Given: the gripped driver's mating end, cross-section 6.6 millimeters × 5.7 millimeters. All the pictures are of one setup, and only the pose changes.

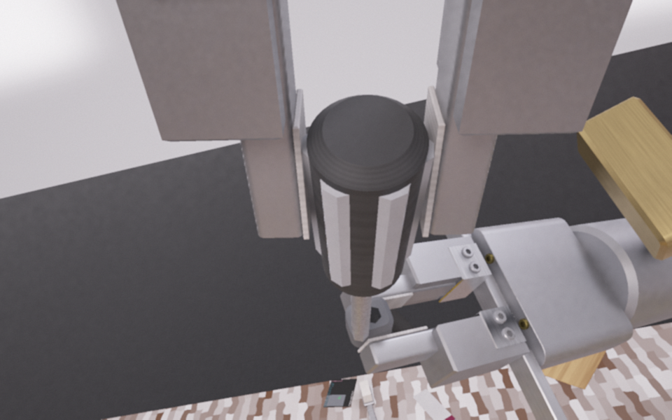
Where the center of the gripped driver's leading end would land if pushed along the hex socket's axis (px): (360, 335)
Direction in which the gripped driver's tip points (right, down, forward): [0.03, 0.51, 0.86]

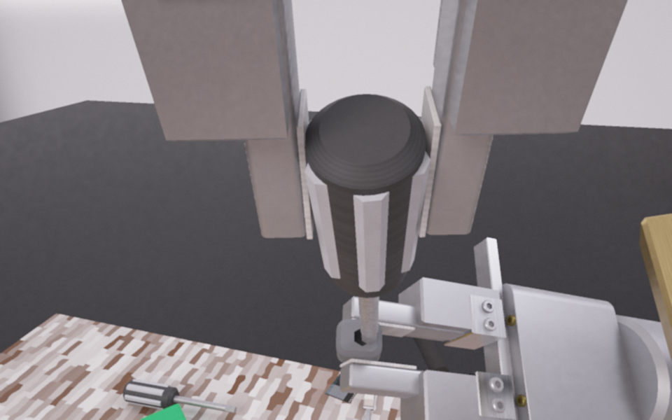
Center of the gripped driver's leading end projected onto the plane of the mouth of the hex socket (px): (369, 337)
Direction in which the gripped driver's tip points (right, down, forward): [0.07, 0.52, 0.85]

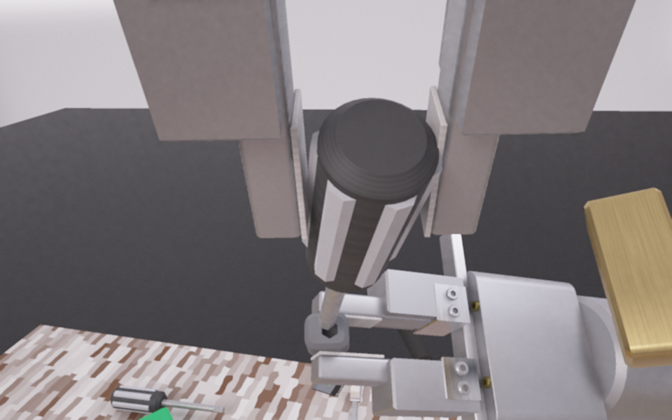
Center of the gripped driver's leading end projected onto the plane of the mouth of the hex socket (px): (326, 326)
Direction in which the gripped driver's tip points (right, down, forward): [-0.10, 0.46, 0.88]

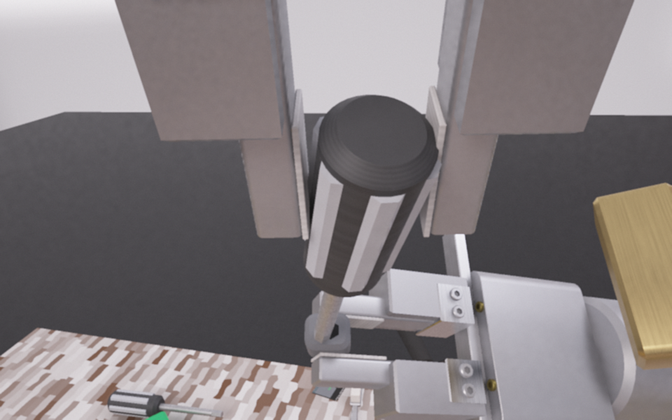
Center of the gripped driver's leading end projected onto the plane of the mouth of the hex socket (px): (321, 335)
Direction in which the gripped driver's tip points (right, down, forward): [-0.11, 0.51, 0.85]

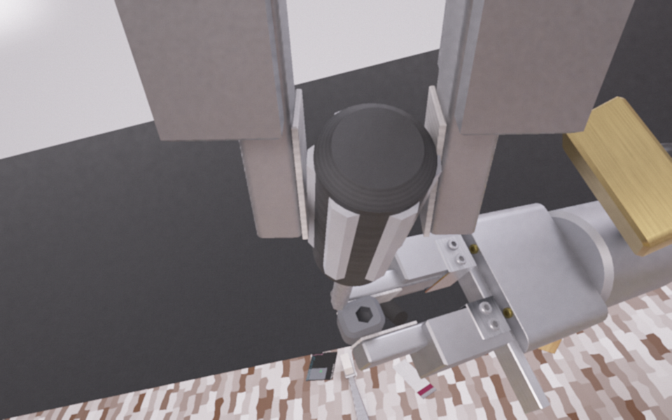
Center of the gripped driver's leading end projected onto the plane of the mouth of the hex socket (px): (338, 305)
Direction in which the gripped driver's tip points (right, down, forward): [-0.05, 0.39, 0.92]

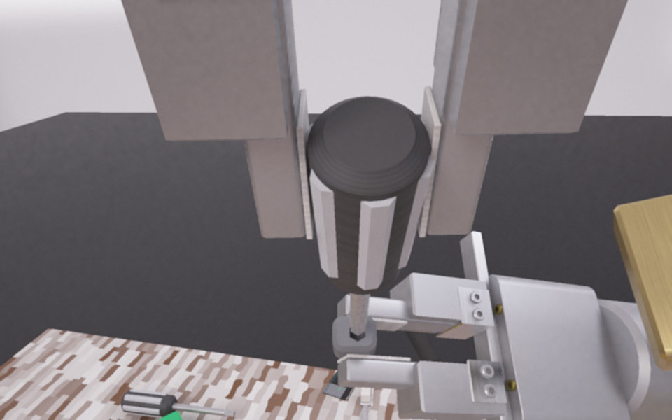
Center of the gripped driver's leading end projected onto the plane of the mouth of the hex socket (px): (357, 332)
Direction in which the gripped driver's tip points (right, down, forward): [0.02, 0.48, 0.88]
